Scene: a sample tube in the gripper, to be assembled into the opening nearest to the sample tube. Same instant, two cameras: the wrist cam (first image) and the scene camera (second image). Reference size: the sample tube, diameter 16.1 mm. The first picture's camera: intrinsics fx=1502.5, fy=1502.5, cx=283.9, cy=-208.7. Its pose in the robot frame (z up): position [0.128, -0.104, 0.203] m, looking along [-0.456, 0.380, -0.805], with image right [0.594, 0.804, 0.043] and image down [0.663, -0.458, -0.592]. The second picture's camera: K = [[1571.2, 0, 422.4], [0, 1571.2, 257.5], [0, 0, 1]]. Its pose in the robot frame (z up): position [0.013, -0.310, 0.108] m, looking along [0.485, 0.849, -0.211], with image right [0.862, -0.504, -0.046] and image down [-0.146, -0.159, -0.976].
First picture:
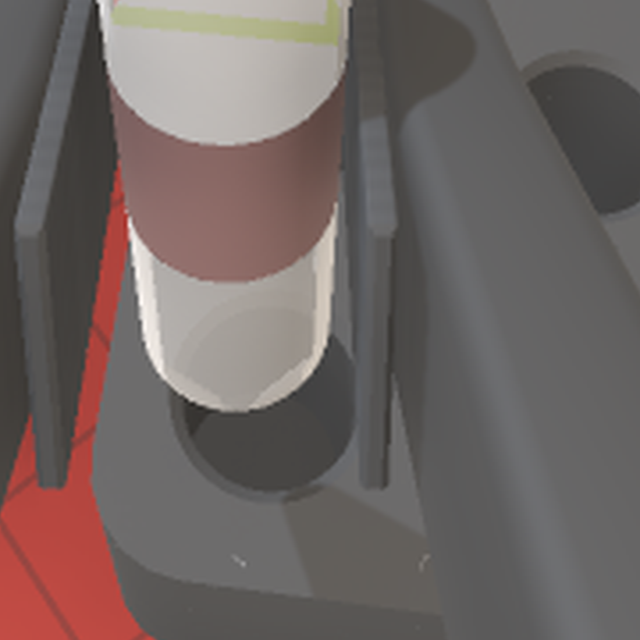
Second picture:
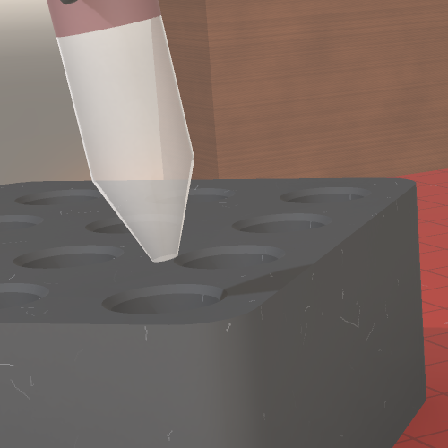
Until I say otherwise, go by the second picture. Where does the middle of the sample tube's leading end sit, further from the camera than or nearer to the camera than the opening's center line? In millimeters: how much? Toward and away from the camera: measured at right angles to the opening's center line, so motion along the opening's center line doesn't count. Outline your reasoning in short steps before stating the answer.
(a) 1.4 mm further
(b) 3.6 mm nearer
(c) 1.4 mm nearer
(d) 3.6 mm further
The second picture: lower end at (165,258), opening at (164,298)
The first picture: lower end at (238,388), opening at (271,392)
Let g be the gap along the axis, d the offset away from the second picture's camera, and s the offset to the right in the second picture
s ≈ 0.5 mm
In the second picture it looks 6.3 mm out along the axis: 0.97 g + 0.22 d = 6.3
In the first picture it looks -3.1 mm across the axis (right is positive): 0.91 d + 0.41 s = -3.1
Solving: g = 7.3 mm, d = -3.6 mm
Answer: b
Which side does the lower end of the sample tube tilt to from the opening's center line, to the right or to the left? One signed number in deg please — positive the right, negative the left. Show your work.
Lower end at (165,258)
30 mm back along its center line: (119,71)
If it were straight, that would be at (149,67)
The difference has a component of 29.6 px to the left
At about 6.62 px/mm, that's 29.6 / 6.62 = 4.5 mm
Its rear end leans asin(4.5 / 30) = 9° that way, so its lower end points to the right
Answer: 9
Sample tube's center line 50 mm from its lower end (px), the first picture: (228,85)
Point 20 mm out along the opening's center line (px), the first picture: (280,330)
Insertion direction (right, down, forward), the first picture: [-0.04, 0.59, 0.81]
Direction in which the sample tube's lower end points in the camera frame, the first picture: [-0.01, 0.70, 0.71]
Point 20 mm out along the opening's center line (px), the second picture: (154,175)
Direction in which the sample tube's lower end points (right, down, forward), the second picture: [0.19, 0.95, 0.23]
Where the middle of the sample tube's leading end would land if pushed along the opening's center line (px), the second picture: (168,303)
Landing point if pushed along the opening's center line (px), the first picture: (237,408)
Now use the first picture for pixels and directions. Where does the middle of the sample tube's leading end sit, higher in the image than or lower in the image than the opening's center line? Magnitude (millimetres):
Lower, 1.5 mm
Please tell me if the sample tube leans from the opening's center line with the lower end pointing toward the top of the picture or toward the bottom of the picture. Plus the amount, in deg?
Down, 8°
